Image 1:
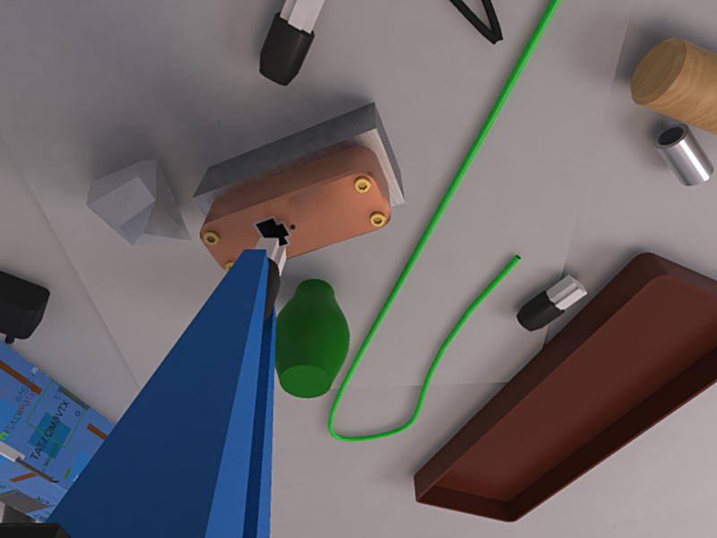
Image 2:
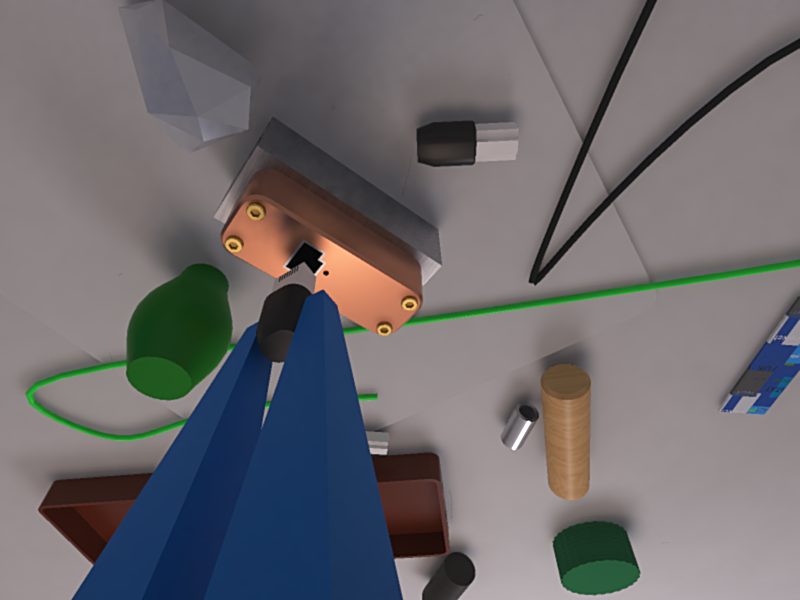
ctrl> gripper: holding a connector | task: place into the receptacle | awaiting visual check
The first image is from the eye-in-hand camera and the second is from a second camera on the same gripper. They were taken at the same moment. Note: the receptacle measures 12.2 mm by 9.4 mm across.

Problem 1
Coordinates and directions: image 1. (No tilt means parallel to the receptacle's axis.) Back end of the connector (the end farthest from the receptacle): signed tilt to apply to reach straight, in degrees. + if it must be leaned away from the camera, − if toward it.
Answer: 4°

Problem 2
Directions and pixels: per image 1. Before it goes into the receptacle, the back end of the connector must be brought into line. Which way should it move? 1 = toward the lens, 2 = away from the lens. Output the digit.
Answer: 2

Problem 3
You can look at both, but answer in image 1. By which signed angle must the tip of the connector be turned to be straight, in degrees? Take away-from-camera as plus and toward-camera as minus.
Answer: -4°

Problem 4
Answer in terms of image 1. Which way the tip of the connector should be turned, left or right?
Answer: It should be turned to the left.

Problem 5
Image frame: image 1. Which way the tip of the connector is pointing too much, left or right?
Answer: It points too much to the right.

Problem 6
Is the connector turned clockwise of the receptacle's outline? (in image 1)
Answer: Yes.

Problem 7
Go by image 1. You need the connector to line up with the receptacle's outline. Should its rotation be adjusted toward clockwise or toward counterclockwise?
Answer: It should be adjusted toward counterclockwise.

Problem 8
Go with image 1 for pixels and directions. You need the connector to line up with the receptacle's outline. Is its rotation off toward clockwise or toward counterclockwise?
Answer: It's off toward clockwise.

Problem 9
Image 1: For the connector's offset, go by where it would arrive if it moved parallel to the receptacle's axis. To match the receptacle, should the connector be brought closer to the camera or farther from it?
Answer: Closer

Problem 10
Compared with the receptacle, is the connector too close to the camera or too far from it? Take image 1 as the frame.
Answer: Too far

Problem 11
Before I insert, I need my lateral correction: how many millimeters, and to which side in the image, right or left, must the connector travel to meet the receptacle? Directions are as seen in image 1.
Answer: 1.1 mm, left

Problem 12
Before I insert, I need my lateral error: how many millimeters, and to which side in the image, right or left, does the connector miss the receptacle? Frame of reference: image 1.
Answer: 1.1 mm, right
